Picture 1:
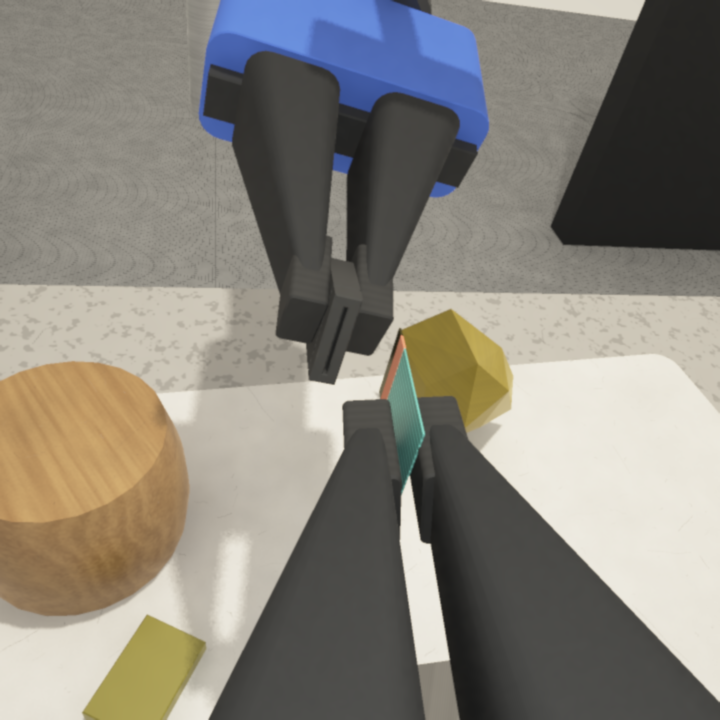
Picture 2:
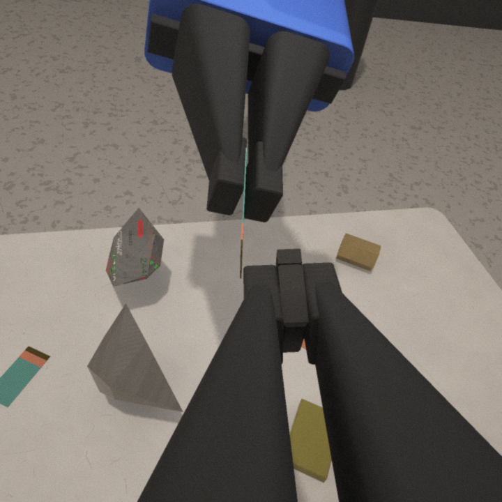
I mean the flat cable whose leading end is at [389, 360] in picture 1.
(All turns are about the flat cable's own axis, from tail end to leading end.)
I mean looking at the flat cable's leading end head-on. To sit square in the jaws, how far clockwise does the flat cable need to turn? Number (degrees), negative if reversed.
+15
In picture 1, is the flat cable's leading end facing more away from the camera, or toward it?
away
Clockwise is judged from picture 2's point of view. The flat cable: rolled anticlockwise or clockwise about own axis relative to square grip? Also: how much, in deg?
anticlockwise, 15°
